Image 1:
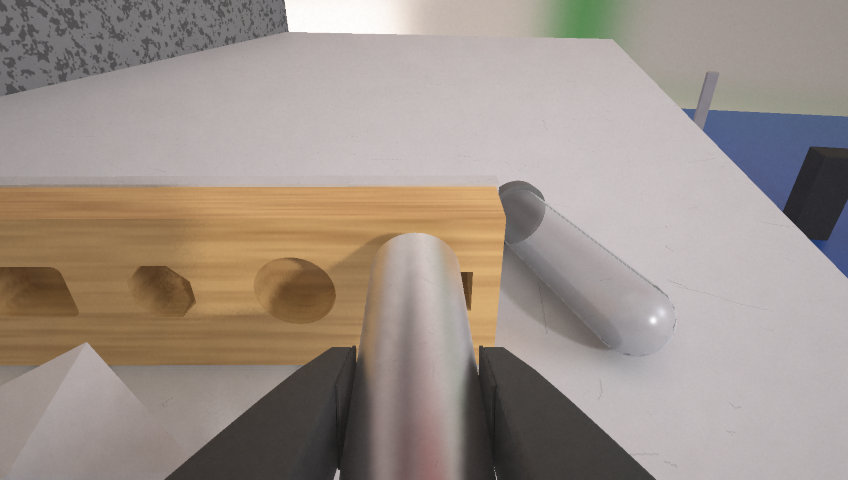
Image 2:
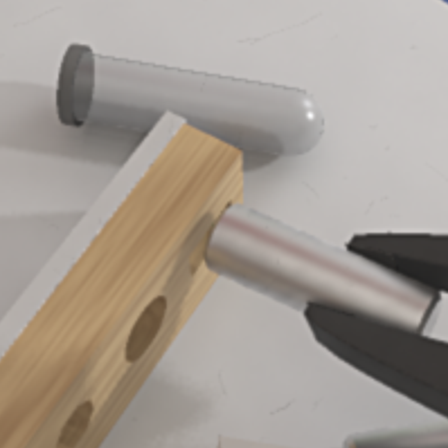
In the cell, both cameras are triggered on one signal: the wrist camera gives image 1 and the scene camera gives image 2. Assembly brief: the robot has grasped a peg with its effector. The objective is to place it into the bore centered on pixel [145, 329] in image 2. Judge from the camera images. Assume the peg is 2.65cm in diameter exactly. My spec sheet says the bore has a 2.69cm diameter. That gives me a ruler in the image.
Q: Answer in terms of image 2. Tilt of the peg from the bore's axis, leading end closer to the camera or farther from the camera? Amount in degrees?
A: farther, 1 degree

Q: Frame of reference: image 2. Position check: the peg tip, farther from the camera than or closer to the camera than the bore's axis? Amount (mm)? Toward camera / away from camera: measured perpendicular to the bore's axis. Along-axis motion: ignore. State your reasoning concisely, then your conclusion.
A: Image 2: leading end at (219, 234), bore at (145, 329)
Image 1: leading end at (415, 268), bore at (294, 292)
Let g be the gap along the axis, d the offset away from image 2's camera, and s the offset downward in image 2
s ≈ -42.0 mm
In image 2 it looks 7.2 mm out along the axis: 0.95 g + 0.32 d + 0.02 s = 7.2
In image 1 it looks 30.2 mm across the axis (right is positive): 0.77 d - 0.64 s = 30.2
Solving: g = 7.0 mm, d = 4.3 mm
So: farther, 4.3 mm
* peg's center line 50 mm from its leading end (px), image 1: (416, 392)
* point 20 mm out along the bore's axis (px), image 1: (278, 332)
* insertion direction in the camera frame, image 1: [0.00, -0.50, 0.87]
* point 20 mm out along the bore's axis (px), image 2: (194, 354)
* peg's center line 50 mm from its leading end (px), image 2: (344, 290)
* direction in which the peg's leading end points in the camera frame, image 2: [-0.89, -0.41, 0.19]
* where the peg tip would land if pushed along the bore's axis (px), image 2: (203, 226)
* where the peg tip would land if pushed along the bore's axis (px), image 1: (415, 257)
